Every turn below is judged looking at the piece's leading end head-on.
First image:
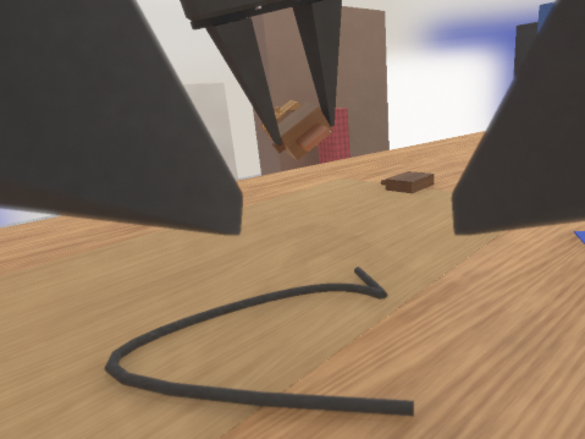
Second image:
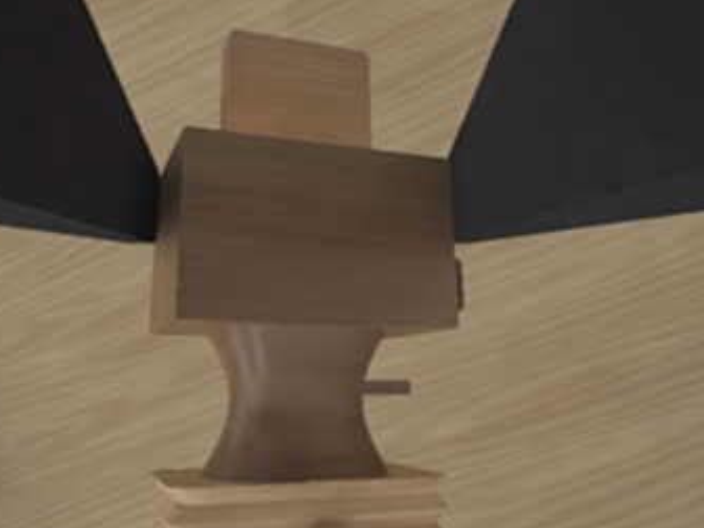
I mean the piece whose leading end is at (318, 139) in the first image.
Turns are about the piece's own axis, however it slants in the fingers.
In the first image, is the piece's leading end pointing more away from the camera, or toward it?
toward
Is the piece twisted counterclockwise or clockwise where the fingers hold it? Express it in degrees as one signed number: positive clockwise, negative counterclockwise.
-19
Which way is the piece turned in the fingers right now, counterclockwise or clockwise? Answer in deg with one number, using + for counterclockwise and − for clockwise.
+19
